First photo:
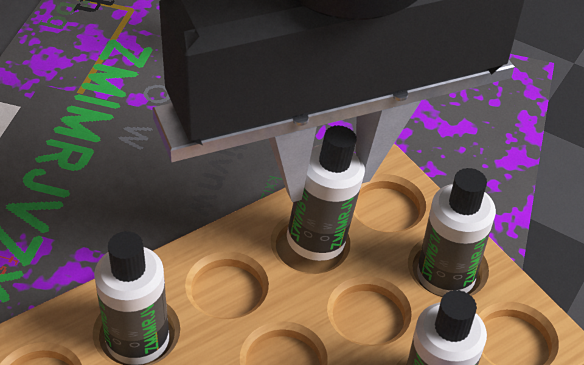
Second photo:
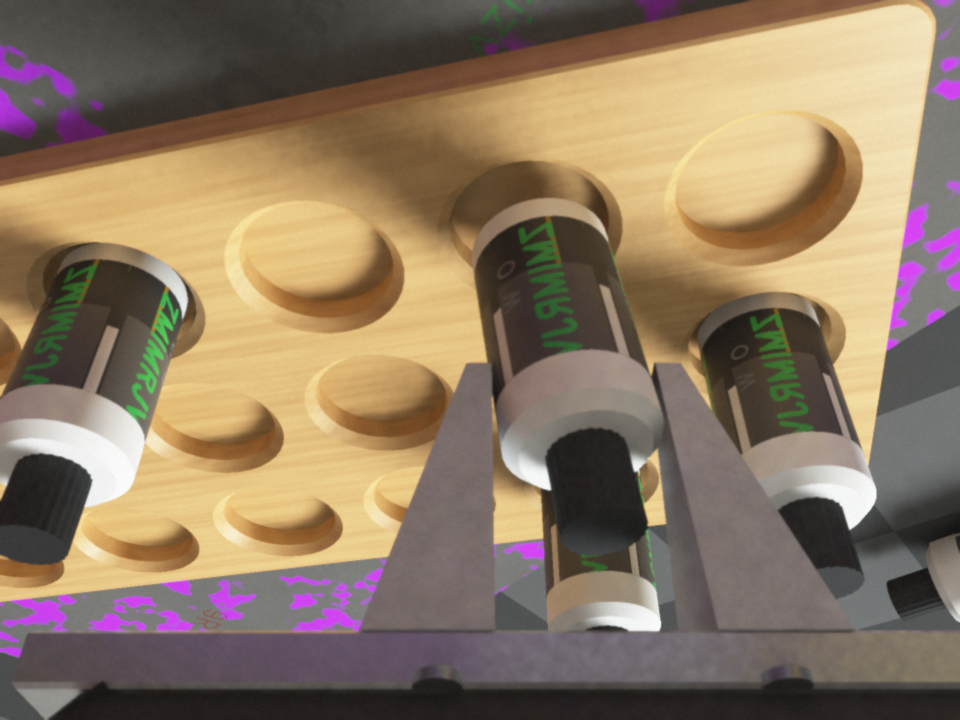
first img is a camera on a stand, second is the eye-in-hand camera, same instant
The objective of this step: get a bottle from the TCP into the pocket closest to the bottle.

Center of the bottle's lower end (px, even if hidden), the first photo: (315, 241)
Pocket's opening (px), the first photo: (310, 241)
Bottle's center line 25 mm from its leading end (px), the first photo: (326, 195)
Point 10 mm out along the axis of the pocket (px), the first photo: (312, 224)
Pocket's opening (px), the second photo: (529, 234)
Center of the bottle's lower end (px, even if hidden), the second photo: (537, 244)
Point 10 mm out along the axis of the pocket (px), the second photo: (531, 277)
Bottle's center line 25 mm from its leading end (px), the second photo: (564, 358)
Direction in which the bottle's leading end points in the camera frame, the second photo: [-0.11, -0.74, 0.66]
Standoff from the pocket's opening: 1.1 mm
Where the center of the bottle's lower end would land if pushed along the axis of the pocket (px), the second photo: (537, 240)
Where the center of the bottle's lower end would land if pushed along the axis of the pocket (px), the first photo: (314, 243)
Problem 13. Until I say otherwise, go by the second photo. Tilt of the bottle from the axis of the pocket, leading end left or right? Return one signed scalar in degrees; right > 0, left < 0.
-6
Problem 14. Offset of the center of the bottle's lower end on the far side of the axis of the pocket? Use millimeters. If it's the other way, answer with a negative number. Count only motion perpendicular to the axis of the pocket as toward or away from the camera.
1.3
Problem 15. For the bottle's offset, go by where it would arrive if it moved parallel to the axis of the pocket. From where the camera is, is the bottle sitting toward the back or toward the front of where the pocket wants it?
back
